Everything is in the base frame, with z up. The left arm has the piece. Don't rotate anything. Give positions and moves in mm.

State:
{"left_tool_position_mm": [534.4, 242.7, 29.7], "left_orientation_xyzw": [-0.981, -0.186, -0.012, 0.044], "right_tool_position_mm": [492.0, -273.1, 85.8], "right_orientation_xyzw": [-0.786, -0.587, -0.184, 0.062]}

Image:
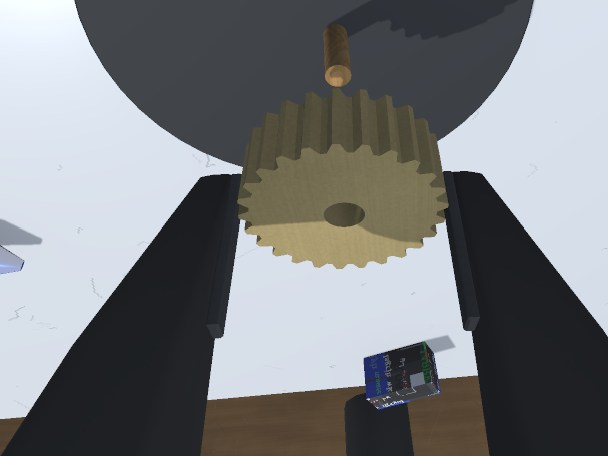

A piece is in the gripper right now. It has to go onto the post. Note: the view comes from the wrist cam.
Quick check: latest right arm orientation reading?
[-0.786, -0.587, -0.184, 0.062]

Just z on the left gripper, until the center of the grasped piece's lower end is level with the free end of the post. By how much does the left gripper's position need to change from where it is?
[0.0, 0.0, -35.9]
